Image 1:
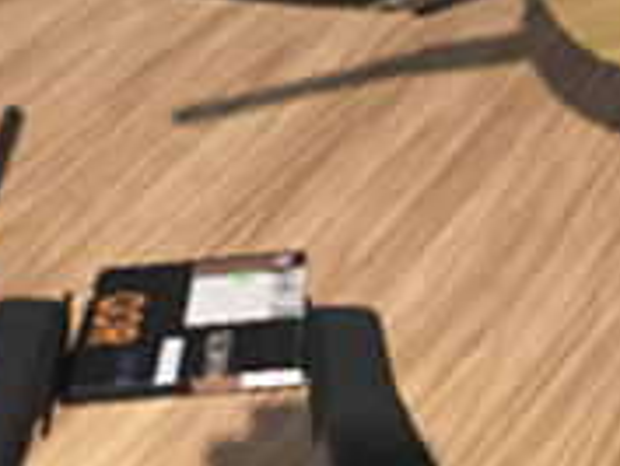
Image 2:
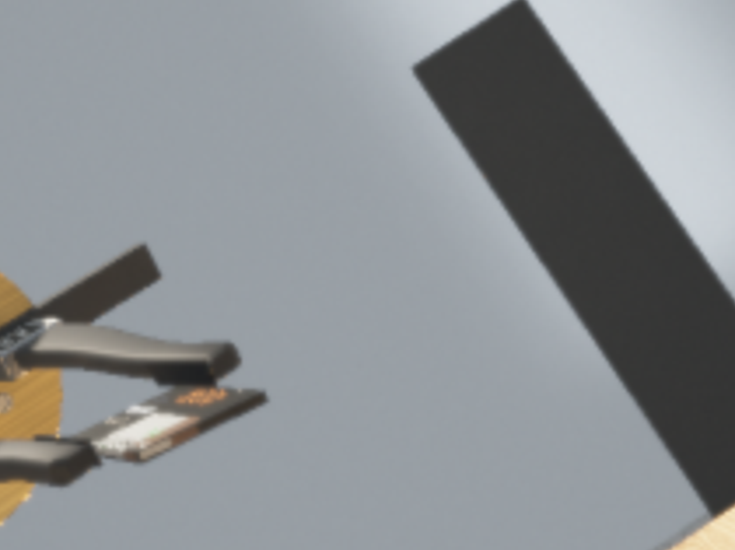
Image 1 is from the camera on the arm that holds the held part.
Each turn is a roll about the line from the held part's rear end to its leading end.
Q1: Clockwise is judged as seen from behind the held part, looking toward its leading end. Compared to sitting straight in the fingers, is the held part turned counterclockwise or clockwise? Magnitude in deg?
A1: Counterclockwise, 8°
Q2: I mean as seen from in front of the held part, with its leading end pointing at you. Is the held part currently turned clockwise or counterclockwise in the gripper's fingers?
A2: Clockwise
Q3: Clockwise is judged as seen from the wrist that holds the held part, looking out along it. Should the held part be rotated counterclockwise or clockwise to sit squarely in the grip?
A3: Clockwise
